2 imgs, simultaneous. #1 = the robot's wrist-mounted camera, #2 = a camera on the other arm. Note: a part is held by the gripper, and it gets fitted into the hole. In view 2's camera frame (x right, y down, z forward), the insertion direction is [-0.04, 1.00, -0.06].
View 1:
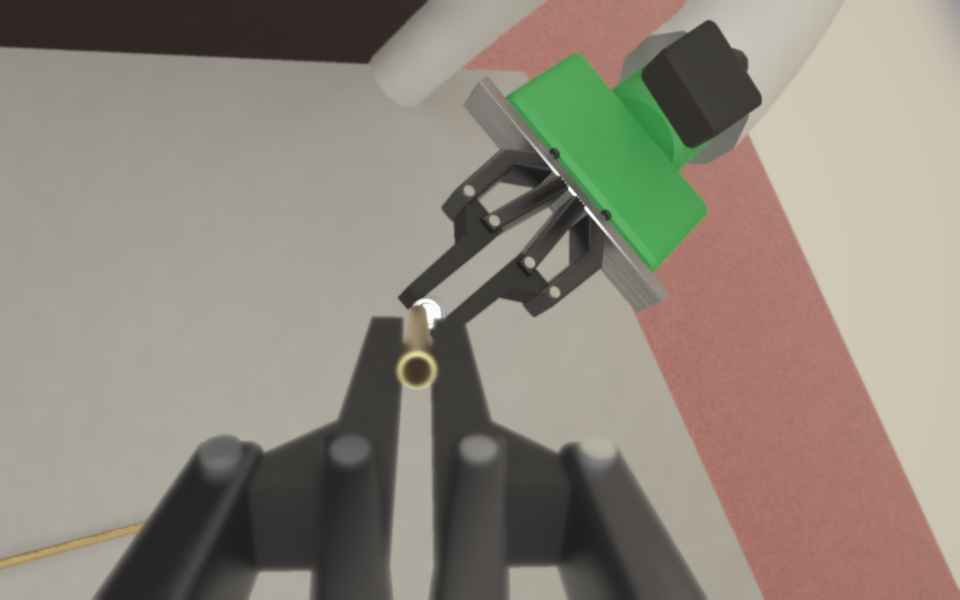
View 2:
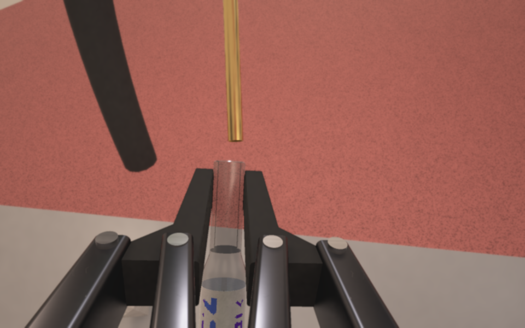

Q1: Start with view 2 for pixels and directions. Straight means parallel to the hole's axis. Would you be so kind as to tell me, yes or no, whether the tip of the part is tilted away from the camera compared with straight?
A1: No

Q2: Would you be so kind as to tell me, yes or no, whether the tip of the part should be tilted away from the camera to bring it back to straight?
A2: Yes

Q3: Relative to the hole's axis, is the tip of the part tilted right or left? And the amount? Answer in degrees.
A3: right, 5 degrees

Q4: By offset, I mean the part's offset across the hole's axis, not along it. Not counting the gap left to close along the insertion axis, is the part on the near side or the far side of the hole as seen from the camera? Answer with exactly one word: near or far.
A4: far

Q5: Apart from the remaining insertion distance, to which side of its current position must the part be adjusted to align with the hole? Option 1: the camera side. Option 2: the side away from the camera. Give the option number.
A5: 1

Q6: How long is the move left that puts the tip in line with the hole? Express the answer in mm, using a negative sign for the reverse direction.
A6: +1.8

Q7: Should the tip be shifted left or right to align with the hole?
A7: left

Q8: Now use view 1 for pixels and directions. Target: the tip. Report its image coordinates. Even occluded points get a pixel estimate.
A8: [418, 312]

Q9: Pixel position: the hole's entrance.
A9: [425, 313]

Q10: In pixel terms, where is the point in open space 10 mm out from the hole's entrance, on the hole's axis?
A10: [425, 313]

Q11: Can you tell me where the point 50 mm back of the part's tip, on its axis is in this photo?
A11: [418, 328]

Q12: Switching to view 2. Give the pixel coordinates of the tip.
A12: [235, 141]

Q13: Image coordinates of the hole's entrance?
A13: [229, 161]

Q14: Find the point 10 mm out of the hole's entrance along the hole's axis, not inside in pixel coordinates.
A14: [231, 133]

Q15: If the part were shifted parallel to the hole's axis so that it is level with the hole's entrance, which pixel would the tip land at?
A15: [234, 162]

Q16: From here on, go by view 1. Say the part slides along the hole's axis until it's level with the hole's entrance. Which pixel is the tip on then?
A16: [419, 312]

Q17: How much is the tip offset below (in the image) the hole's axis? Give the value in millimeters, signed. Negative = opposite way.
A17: -0.4
